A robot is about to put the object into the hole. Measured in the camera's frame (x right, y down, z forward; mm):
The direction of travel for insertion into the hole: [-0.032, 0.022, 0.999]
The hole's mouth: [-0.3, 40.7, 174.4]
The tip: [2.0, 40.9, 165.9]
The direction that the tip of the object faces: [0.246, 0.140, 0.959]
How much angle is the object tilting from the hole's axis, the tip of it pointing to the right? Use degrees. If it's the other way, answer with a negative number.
+16

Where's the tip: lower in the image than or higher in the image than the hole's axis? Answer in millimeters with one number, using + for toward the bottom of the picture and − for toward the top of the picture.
+0.4

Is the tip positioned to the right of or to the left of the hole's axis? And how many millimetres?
2.0 mm right

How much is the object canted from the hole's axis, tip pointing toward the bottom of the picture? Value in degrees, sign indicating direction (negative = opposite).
+7
